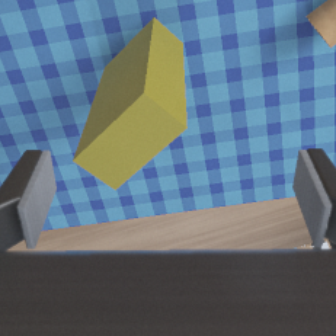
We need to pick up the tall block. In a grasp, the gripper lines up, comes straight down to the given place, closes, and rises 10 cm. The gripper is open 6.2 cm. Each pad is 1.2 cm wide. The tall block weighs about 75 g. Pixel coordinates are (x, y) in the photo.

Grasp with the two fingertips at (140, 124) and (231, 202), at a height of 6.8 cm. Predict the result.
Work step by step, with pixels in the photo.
Way in: a finger hits the tall block at (124, 157).
Answer: A finger hits the tall block on the way in.
